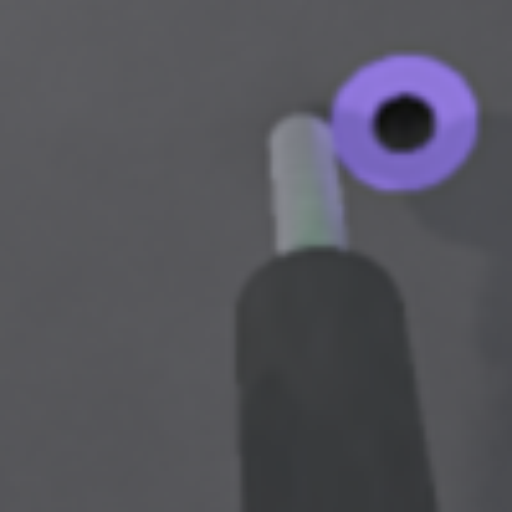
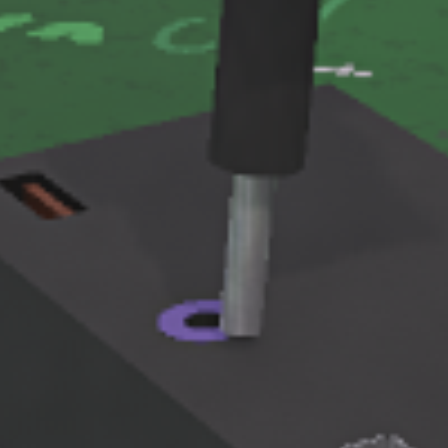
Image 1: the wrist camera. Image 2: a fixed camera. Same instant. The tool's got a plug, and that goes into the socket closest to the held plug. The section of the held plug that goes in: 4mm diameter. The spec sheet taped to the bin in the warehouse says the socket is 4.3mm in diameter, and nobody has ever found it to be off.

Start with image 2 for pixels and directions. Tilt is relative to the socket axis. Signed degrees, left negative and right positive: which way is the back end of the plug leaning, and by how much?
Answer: +6.9°
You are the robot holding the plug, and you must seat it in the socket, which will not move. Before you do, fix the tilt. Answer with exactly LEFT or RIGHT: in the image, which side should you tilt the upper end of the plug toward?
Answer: LEFT
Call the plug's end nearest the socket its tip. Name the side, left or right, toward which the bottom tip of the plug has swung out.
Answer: left
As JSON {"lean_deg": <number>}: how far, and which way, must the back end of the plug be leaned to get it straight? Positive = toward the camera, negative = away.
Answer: {"lean_deg": 2.0}
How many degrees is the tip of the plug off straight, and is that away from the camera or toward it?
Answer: 2.0°, toward the camera
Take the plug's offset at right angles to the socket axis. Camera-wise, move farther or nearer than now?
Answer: Farther
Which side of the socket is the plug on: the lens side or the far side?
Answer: the lens side
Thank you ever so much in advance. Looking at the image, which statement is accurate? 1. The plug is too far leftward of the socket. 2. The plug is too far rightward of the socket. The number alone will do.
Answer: 2
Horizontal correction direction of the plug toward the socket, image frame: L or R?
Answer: L
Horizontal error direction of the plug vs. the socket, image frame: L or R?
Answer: R
